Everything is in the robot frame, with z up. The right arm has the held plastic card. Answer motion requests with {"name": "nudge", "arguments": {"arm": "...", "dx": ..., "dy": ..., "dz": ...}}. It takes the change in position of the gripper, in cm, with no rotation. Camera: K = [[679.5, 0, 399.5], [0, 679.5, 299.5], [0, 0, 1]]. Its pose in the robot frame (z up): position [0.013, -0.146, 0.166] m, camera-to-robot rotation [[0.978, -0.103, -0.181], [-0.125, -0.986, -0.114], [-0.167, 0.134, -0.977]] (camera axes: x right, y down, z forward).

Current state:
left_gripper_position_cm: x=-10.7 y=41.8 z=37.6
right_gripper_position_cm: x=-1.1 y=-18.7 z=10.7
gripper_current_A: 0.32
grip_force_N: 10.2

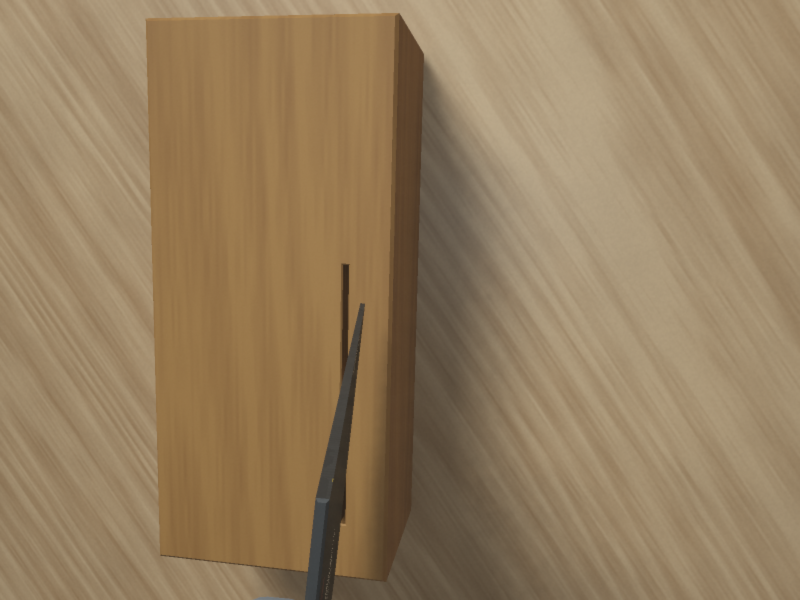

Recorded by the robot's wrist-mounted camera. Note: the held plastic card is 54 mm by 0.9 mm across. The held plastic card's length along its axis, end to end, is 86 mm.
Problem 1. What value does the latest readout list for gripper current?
0.32 A
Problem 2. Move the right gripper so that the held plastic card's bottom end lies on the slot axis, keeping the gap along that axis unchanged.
{"name": "nudge", "arguments": {"arm": "right", "dx": -0.2, "dy": 0.6, "dz": 0.0}}
